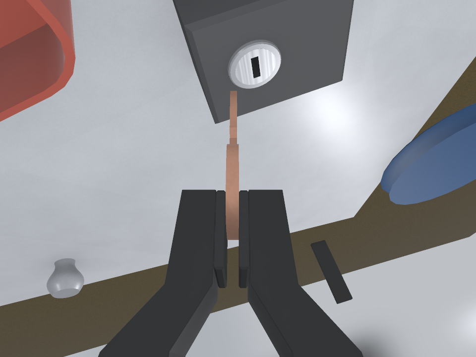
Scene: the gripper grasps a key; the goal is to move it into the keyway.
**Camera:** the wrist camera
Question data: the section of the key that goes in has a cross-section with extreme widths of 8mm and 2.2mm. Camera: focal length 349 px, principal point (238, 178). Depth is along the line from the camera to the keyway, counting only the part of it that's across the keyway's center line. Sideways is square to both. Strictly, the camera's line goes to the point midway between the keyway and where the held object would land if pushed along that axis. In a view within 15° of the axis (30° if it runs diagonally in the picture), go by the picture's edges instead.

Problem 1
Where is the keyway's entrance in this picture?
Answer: (255, 67)
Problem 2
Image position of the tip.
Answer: (233, 93)
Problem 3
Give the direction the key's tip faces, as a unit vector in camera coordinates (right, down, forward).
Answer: [0.00, -0.88, 0.48]
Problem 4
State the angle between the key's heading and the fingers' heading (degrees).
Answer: 0
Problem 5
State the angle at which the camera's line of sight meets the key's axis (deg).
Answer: 48
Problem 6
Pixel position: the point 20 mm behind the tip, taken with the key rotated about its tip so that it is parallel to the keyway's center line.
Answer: (253, 139)
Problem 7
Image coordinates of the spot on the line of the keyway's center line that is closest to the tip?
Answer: (261, 77)
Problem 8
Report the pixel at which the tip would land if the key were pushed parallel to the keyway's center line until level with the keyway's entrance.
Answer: (229, 83)
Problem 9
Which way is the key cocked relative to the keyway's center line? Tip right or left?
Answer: right
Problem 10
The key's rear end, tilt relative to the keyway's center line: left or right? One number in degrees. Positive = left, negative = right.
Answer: 18
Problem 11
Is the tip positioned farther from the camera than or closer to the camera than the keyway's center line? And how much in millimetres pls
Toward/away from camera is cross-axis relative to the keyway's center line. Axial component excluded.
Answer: 1 mm farther
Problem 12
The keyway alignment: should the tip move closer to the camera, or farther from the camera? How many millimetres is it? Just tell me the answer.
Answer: 1 mm closer
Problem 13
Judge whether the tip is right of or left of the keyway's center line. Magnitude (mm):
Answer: 10 mm left
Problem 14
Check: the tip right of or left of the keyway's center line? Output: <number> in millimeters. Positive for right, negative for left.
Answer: -10
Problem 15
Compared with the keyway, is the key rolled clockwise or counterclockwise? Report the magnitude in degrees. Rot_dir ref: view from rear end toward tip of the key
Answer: 8° clockwise
